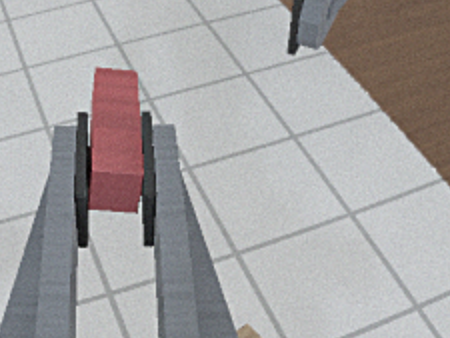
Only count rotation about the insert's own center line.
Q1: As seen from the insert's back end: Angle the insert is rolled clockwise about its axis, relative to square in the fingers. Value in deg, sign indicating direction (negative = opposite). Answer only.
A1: +7

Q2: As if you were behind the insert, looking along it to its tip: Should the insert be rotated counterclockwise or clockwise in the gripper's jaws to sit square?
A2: counterclockwise

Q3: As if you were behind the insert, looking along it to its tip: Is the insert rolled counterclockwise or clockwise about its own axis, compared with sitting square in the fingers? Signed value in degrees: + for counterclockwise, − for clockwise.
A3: -7

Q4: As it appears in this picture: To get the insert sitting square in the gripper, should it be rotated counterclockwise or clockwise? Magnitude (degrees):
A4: counterclockwise, 7 degrees
